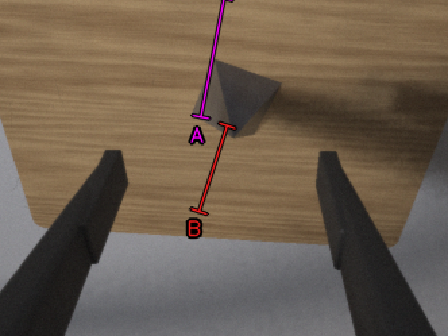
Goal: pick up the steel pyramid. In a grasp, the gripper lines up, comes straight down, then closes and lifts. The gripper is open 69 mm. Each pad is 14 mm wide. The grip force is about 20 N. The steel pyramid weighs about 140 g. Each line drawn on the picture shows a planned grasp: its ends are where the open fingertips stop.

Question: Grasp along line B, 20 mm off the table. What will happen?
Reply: A finger hits the steel pyramid on the way in.
